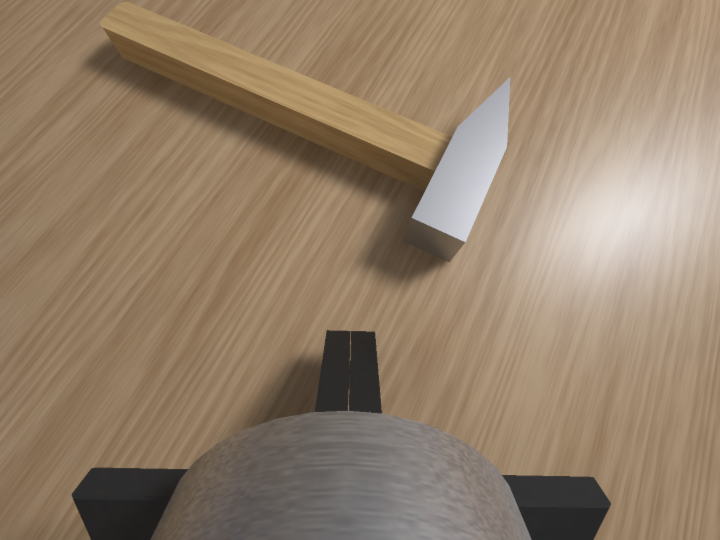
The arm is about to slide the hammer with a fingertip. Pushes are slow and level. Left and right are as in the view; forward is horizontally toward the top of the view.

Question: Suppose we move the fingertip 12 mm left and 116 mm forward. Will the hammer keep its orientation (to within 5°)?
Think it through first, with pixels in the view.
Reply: The push goes from (350, 346) to (326, 84).
In the view, it goes mostly up.
The center of mass is at (436, 166).
The push's line passes left of the center of mass.
Pushing up, left of the center of mass, turns it clockwise.
Answer: No.
